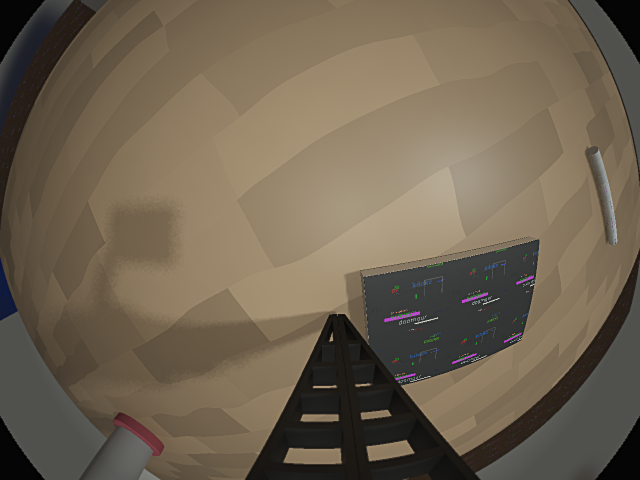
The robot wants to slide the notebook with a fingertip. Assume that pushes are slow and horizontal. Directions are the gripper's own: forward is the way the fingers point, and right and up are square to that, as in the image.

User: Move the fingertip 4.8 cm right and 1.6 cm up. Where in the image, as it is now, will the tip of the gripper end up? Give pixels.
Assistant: (418, 290)

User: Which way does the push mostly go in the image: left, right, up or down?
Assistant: right

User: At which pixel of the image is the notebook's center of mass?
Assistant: (464, 316)

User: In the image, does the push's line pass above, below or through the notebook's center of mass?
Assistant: Above it

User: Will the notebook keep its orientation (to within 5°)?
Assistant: No.
